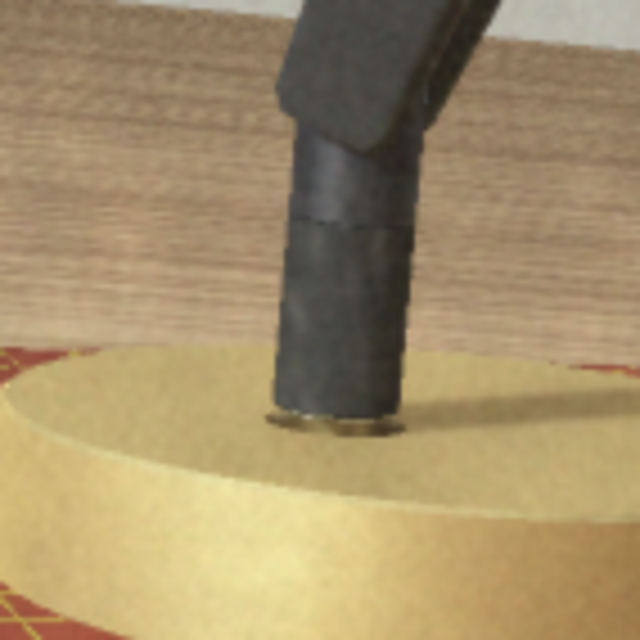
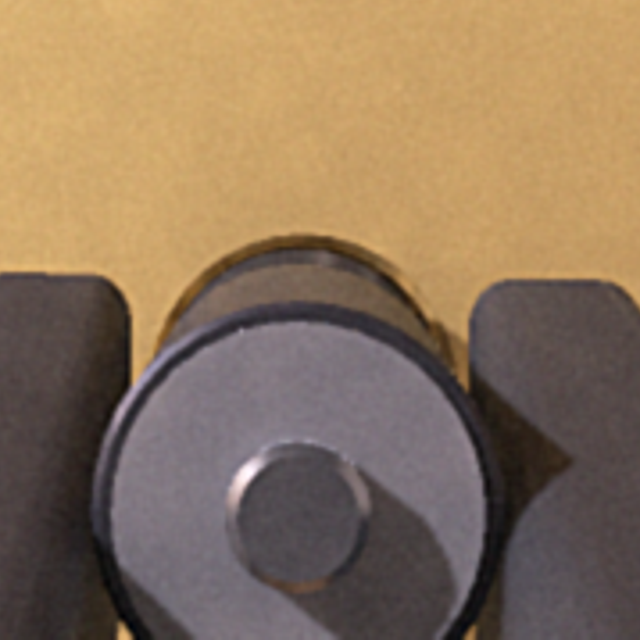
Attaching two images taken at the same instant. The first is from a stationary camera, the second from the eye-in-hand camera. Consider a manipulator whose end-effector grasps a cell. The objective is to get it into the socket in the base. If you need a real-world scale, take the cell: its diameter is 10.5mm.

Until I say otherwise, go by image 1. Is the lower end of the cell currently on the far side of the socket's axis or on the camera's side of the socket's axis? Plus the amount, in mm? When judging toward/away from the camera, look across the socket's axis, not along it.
camera's side, 0.1 mm
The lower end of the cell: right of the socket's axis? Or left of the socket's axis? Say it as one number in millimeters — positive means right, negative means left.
-0.1
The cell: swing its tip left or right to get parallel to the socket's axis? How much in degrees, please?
0.0 degrees
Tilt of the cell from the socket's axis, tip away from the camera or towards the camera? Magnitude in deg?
0.0 degrees
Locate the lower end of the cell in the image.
[335, 409]
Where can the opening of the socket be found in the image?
[336, 423]
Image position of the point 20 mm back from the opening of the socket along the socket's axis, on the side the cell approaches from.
[356, 184]
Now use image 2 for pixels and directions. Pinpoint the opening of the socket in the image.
[303, 391]
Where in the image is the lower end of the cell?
[299, 390]
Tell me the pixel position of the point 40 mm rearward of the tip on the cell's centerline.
[298, 497]
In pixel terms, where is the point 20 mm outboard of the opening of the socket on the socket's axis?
[303, 435]
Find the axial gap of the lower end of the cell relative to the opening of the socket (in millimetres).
1.1 mm
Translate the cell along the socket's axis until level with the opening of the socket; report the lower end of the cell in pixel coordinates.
[299, 388]
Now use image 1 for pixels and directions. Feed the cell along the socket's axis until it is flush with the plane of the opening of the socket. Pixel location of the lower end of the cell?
[334, 423]
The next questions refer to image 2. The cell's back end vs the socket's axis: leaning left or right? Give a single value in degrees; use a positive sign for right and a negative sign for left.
0.0
